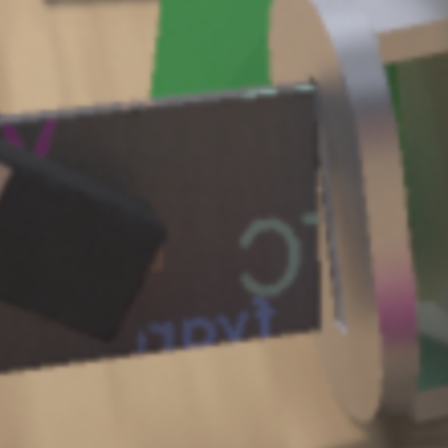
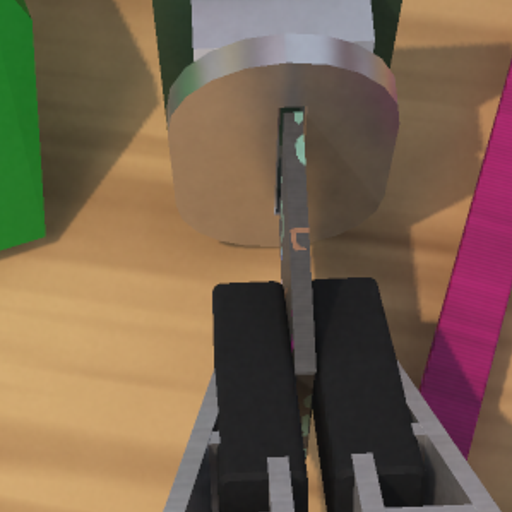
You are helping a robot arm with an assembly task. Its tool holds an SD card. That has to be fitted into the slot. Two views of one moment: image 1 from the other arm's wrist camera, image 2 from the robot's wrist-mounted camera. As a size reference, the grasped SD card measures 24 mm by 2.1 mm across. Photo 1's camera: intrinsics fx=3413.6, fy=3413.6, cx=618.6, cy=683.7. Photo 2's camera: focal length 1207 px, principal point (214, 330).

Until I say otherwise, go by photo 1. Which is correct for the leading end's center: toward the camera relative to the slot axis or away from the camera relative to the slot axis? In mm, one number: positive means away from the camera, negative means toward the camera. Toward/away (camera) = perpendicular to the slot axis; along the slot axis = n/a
0.0
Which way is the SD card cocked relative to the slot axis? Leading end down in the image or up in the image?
Down
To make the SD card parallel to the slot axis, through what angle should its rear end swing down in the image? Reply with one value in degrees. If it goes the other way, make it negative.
5
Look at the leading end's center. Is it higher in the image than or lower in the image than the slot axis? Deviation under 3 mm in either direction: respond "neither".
neither
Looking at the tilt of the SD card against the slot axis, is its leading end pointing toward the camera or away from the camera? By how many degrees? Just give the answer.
0 degrees
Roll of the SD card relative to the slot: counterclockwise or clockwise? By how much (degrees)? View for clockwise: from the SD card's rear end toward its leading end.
0 degrees
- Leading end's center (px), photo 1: (316, 207)
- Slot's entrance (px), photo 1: (327, 205)
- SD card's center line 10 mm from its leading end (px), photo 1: (212, 220)
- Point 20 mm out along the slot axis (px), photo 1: (121, 249)
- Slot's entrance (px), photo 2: (289, 165)
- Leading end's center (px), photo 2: (290, 173)
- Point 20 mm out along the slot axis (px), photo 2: (300, 318)
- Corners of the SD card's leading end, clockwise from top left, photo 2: (283, 111), (302, 110), (295, 226), (279, 226)
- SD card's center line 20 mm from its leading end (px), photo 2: (296, 321)
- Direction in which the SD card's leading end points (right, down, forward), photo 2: [-0.01, -0.89, 0.45]
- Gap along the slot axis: 1.1 mm
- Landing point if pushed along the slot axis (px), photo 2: (289, 165)
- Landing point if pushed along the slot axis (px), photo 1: (327, 205)
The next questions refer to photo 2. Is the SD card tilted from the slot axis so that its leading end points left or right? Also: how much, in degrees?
Right, 1 degree
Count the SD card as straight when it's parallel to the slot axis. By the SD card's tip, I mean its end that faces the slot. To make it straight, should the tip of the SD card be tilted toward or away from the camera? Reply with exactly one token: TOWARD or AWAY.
TOWARD
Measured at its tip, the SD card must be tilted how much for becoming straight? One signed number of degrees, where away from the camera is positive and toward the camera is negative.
-5°
